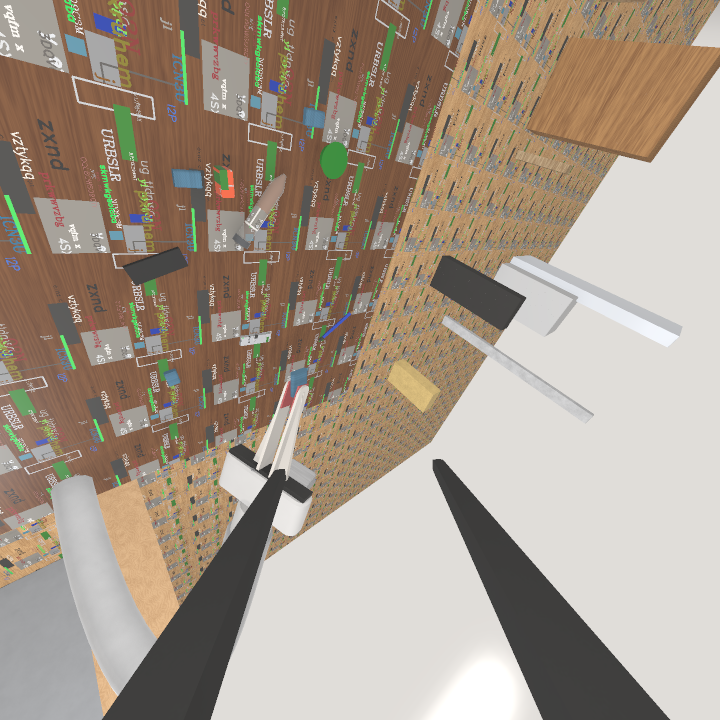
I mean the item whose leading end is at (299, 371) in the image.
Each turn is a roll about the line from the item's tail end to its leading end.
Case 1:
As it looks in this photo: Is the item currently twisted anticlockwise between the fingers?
no
